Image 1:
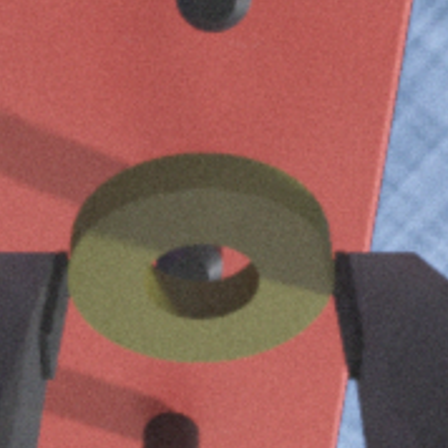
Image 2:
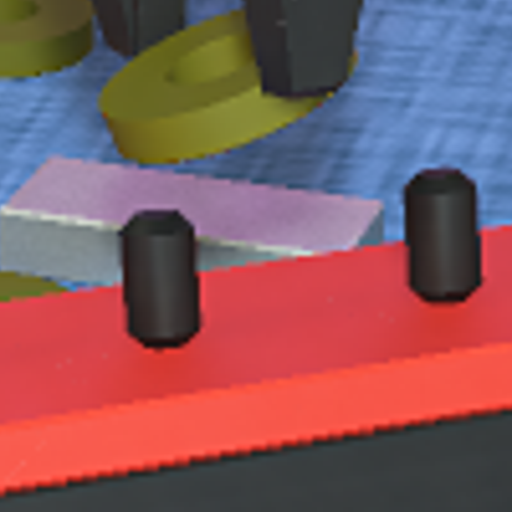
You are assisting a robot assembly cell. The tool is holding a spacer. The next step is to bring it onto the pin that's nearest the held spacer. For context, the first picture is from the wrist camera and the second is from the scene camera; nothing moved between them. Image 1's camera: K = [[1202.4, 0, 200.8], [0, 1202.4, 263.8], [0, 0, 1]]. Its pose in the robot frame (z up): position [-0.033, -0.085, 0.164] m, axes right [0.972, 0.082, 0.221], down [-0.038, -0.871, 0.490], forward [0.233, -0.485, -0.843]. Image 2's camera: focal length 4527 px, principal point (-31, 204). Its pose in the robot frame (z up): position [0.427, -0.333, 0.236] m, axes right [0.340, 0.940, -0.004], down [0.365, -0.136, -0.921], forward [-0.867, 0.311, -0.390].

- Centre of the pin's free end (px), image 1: (188, 275)
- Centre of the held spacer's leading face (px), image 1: (200, 244)
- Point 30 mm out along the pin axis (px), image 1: (186, 421)
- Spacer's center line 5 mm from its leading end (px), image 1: (201, 278)
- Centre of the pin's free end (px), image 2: (155, 213)
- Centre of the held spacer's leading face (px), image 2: (237, 102)
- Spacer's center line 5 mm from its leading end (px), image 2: (221, 62)
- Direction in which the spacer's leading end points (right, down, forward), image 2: [0.37, 0.87, 0.32]
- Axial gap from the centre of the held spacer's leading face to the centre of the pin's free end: 11.2 mm
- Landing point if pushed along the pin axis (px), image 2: (244, 201)
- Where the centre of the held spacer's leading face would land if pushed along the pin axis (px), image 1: (200, 200)
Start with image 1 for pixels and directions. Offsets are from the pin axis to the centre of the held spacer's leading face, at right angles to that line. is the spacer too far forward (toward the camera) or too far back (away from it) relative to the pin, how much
too far forward, 10.3 mm
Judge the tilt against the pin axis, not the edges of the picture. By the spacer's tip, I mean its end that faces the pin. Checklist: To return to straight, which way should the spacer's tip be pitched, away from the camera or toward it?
The tip should be pitched 20° away from the camera.
